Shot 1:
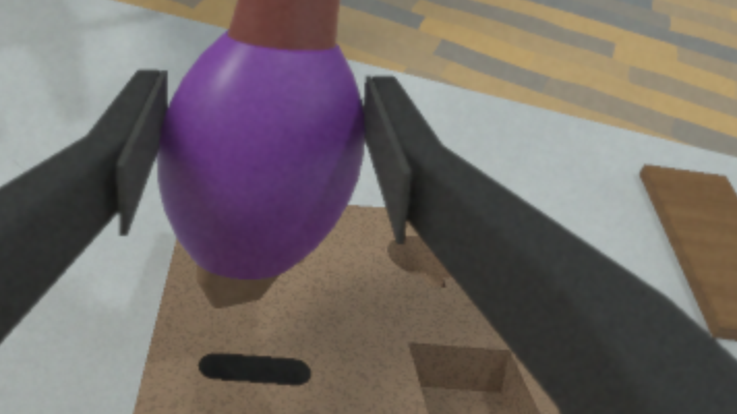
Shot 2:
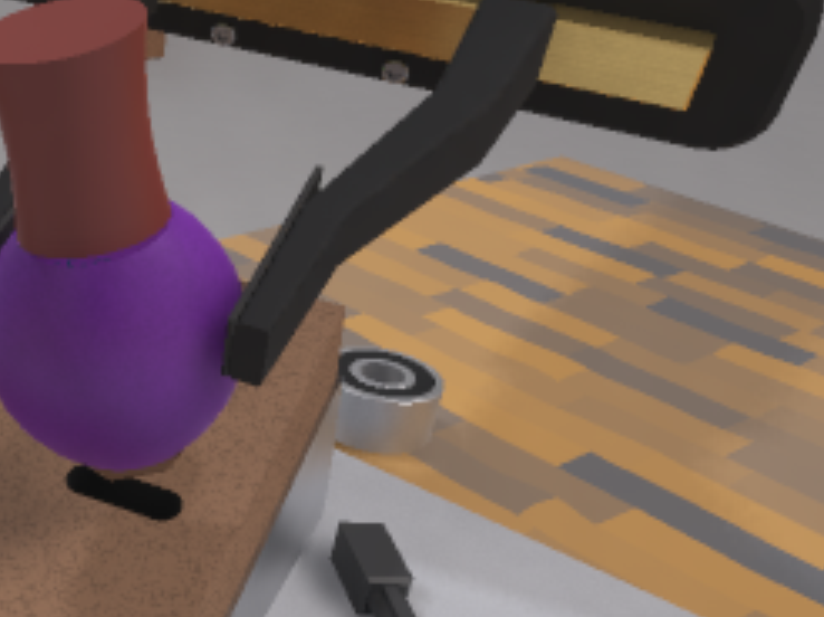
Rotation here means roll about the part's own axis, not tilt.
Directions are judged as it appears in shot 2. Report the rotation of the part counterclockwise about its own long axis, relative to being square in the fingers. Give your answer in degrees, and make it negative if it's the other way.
31
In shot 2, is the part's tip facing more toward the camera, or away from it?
away
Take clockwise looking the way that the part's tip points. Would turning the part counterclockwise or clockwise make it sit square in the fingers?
clockwise
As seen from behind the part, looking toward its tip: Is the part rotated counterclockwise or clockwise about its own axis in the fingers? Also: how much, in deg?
counterclockwise, 31°
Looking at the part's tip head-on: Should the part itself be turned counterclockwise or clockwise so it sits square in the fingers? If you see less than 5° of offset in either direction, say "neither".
counterclockwise
